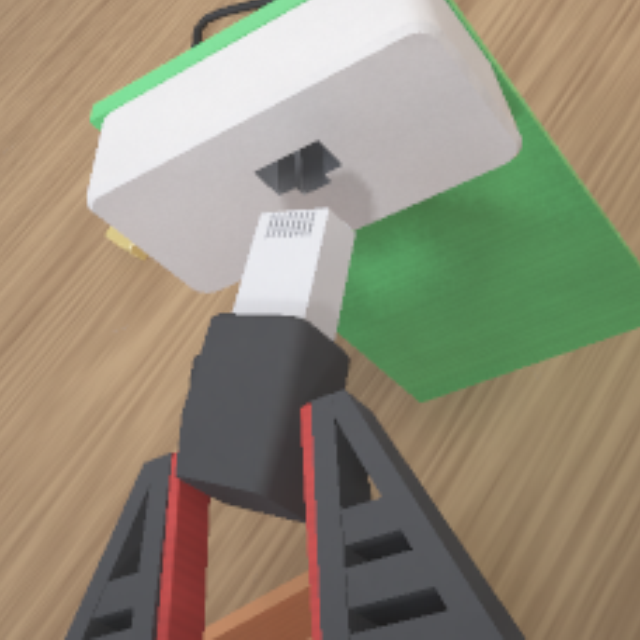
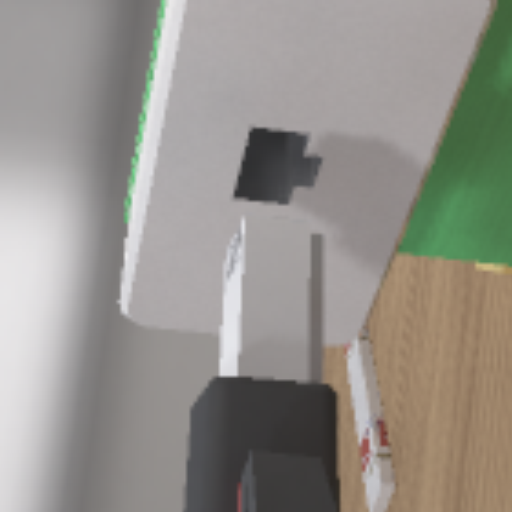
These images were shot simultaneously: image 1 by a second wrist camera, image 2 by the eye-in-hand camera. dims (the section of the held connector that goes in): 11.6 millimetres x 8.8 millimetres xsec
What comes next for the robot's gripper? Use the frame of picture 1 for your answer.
Tilt the held connector's back end 18° right and 12° toward the camera, pivoting on its leading end. Shift the held connector 0.8 mm left and 1.7 mm away from the camera. Then slide it straight in.
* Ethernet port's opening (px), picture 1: (298, 168)
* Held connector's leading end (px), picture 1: (307, 221)
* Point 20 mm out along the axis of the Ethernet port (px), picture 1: (307, 290)
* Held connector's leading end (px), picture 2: (266, 235)
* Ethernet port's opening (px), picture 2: (270, 167)
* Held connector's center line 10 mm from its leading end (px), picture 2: (263, 338)
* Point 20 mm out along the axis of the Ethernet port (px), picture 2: (276, 324)
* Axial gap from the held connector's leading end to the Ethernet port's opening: 10.8 mm
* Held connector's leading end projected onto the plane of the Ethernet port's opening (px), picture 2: (264, 156)
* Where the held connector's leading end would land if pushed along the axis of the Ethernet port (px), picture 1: (302, 160)
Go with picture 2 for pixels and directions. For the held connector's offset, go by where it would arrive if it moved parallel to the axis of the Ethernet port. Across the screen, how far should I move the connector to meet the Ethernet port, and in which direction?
0.7 mm to the right
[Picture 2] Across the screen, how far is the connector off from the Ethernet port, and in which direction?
0.7 mm to the left
